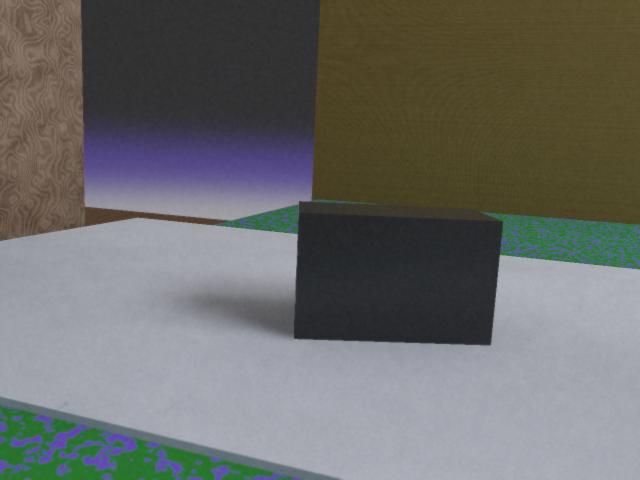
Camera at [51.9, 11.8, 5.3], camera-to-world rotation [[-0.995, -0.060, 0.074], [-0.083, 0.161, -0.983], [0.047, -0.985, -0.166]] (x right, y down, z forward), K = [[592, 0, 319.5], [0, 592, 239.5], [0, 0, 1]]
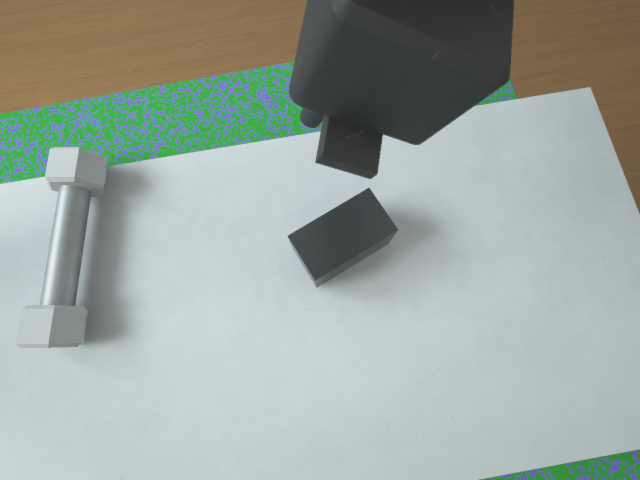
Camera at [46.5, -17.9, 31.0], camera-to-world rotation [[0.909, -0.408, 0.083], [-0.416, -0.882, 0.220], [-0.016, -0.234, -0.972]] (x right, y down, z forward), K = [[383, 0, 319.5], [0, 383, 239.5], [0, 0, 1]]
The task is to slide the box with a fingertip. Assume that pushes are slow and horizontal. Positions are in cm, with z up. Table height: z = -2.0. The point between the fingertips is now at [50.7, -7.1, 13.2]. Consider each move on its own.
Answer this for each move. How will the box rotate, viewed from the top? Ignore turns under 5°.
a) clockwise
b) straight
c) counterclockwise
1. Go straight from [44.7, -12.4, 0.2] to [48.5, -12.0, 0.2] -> b
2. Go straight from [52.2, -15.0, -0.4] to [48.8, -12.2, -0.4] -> a
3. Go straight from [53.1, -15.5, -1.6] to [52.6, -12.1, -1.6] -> c
